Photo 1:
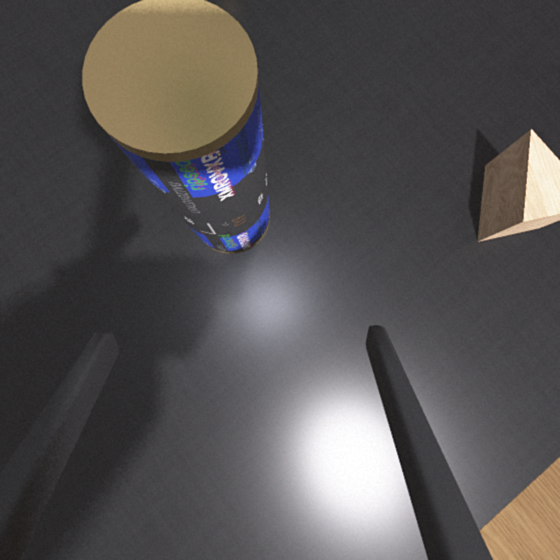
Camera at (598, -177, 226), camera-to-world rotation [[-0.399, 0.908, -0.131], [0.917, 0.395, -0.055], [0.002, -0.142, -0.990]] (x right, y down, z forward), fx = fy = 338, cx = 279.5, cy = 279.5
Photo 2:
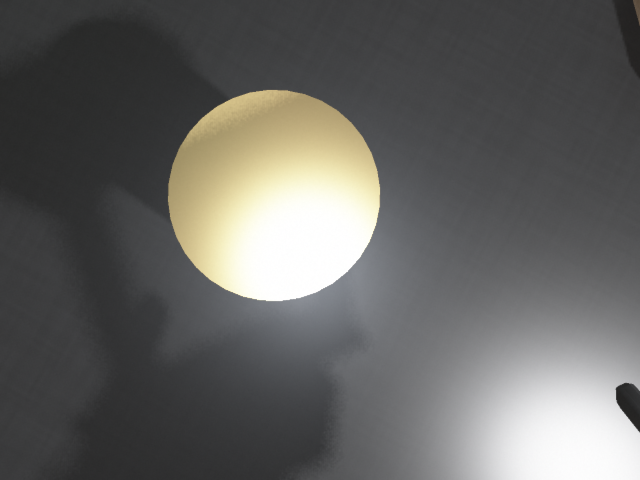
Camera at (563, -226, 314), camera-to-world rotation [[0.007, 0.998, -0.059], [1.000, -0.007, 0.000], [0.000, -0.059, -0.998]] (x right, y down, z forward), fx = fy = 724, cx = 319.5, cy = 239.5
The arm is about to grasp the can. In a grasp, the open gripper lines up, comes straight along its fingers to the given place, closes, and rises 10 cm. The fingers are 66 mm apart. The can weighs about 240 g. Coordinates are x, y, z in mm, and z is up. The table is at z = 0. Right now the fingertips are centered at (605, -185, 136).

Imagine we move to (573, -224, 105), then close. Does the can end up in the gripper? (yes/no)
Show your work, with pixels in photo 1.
Open fingertips: (101, 214) and (278, 211)
Their height above the table: 105 mm
Way in: clear.
Between the pads: nothing. They close 7 mm short of it.
Answer: no

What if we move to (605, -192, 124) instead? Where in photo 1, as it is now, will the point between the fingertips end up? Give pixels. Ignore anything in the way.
(224, 327)

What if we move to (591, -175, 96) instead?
(289, 311)
